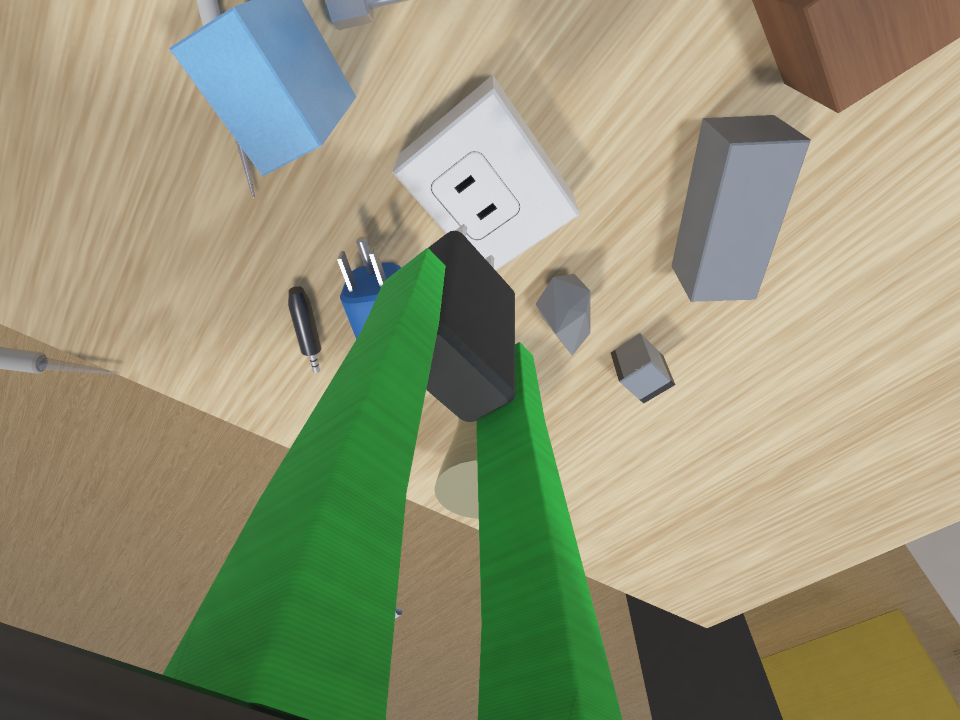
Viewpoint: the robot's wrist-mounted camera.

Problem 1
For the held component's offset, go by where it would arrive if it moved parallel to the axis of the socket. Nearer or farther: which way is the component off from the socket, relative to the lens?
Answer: Nearer
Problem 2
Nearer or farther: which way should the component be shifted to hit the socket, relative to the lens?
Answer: Farther
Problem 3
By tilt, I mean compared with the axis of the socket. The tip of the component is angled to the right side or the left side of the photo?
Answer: It is angled to the right side.
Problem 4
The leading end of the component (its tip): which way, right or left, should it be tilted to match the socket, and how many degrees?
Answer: Left, 3°
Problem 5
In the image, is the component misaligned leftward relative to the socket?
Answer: Yes
